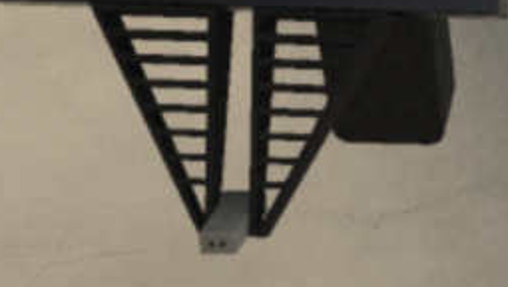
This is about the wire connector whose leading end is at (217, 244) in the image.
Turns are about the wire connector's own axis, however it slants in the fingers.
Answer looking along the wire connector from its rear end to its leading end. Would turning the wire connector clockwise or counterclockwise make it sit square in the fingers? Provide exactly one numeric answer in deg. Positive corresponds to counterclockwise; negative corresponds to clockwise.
4
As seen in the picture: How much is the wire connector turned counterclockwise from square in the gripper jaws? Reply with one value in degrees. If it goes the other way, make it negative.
4
